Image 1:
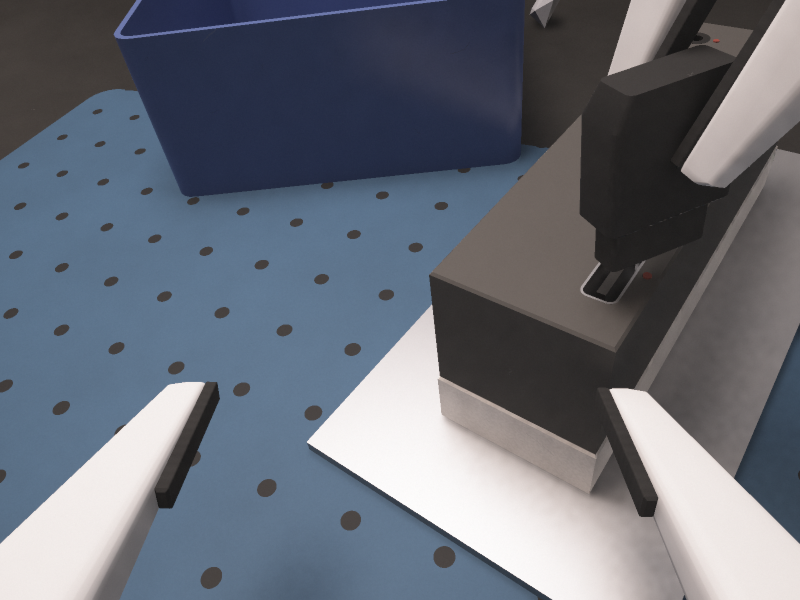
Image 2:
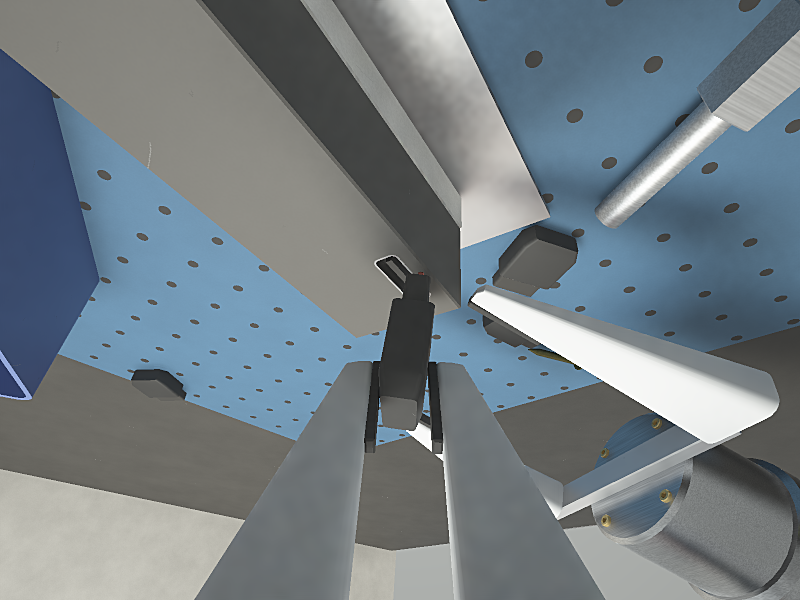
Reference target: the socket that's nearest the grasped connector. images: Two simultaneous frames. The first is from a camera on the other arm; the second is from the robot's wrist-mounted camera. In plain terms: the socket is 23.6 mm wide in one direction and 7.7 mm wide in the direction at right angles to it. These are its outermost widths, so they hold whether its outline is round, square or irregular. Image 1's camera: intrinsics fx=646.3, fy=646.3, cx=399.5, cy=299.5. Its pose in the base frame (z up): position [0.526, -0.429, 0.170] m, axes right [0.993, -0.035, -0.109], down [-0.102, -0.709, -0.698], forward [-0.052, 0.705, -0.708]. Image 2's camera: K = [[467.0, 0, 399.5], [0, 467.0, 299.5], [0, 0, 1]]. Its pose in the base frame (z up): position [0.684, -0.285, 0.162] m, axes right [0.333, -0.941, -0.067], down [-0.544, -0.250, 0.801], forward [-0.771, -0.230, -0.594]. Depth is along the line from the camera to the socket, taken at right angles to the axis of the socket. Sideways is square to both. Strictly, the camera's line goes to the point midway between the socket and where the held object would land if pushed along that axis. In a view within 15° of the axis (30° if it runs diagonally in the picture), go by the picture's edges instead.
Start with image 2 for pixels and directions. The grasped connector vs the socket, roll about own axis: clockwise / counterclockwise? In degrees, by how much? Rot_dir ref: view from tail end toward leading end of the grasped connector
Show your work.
Across its leading end, its midline runs from (406, 295) to (429, 297)
Matched to the socket, that would run from (407, 298) to (427, 294)
So it's rolled about 32° clockwise
Final answer: 32° clockwise
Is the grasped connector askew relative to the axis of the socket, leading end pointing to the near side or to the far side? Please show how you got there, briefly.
If it were straight, the grasped connector would be seen about 53° from end-on
It's seen about 55° from end-on
Its tail end leans 55 - 53 = 2° to the far side, so its leading end points to the near side
Final answer: near side
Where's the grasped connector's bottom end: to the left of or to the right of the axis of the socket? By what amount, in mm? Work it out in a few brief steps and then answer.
Leading end at (417, 296), socket at (403, 279)
Gap along the axis ≈ 8.7 mm
Pushed straight in, it lands at (418, 275)
Its miss has a component of 14.9 px right
Scale that way ≈ 3.03 px/mm
Offset = 14.9 / 3.03 = 4.9 mm
Final answer: 4.9 mm right
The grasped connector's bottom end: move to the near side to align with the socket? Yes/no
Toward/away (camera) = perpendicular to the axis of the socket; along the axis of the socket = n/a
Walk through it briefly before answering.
Image 2: leading end at (417, 296), socket at (403, 279)
Image 1: leading end at (648, 246), socket at (618, 266)
Let g be the gap along the axis, d the offset away from image 2's camera, and s the offset to the right in image 2
s ≈ 4.9 mm
In image 2 it looks 5.0 mm out along the axis: 0.78 g + 0.63 d - 0.01 s = 5.0
In image 1 it looks 5.1 mm out along the axis: 0.74 g - 0.43 d - 0.52 s = 5.1
Solving: g = 8.7 mm, d = -2.8 mm
Final answer: no
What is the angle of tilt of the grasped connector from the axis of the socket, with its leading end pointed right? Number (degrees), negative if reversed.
5
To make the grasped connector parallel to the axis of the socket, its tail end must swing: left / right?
right
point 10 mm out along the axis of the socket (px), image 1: (624, 233)
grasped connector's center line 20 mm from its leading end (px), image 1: (657, 166)
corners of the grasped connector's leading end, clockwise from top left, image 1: (591, 256), (682, 220), (705, 237), (611, 274)
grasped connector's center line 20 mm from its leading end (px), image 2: (408, 351)
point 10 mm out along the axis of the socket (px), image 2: (401, 303)
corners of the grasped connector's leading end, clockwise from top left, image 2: (406, 272), (430, 275), (427, 317), (405, 315)
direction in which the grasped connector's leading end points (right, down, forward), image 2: [0.15, -0.81, 0.57]
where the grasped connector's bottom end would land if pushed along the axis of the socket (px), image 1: (641, 275)
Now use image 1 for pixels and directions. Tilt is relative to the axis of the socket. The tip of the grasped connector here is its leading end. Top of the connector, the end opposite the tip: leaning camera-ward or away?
Away
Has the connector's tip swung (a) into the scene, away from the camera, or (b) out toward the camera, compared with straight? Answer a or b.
b
